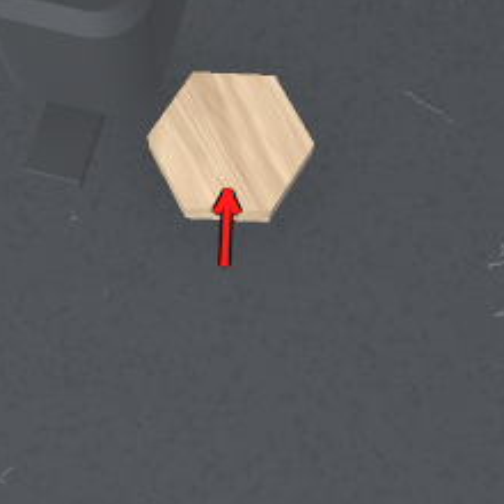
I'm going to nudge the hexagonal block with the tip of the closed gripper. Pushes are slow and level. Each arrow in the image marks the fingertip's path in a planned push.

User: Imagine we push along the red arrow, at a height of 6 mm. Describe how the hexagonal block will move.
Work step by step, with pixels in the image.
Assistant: The push goes from (224, 263) to (227, 192).
In the image, it goes mostly up.
The center of mass is at (230, 146).
The push's line passes through the center of mass.
Pushing up, through the center of mass, slides it with almost no turn.
Answer: It slides along with almost no turn.
